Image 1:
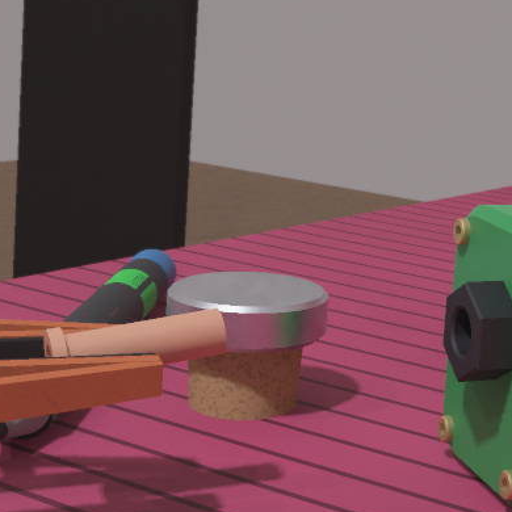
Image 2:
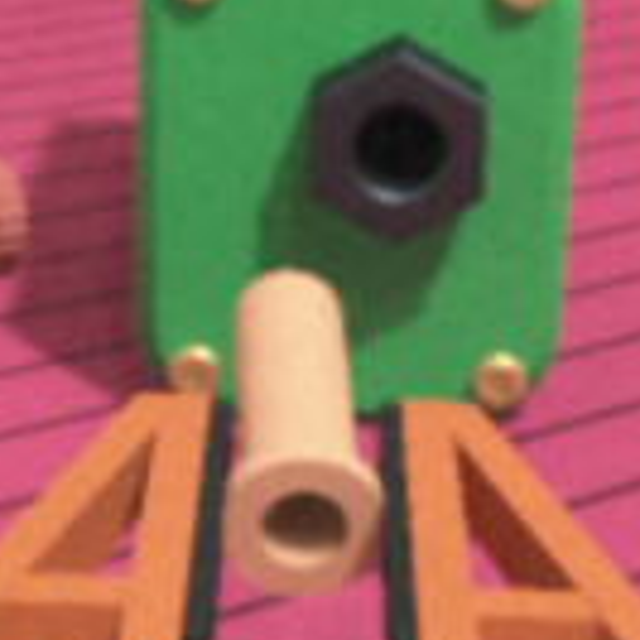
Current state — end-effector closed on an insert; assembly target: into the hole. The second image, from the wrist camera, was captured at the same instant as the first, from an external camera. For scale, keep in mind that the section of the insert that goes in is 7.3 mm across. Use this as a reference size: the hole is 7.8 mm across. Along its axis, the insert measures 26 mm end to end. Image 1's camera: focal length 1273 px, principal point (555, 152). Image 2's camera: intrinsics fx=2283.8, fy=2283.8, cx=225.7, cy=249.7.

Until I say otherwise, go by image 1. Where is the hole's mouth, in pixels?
(460, 332)
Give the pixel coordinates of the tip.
(219, 330)
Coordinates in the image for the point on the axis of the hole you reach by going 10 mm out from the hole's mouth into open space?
(404, 334)
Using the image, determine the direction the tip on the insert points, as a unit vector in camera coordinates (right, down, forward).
[0.86, -0.12, 0.49]
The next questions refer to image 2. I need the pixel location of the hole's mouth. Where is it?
(398, 152)
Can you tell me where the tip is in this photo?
(287, 319)
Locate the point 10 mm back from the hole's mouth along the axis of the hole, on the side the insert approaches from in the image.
(402, 188)
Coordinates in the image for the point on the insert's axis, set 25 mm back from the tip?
(303, 524)
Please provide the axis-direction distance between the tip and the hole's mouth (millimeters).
37.9 mm
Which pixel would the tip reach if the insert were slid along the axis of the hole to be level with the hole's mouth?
(295, 156)
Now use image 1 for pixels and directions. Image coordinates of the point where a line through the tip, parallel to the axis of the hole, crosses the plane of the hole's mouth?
(440, 322)
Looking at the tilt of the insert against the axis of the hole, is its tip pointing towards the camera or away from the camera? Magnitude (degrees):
away, 1°
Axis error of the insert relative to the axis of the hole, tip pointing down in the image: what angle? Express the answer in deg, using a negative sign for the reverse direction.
-8
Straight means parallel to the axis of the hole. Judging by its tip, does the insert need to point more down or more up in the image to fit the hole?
down
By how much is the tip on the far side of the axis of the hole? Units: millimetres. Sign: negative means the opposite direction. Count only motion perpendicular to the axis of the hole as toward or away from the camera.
8.5
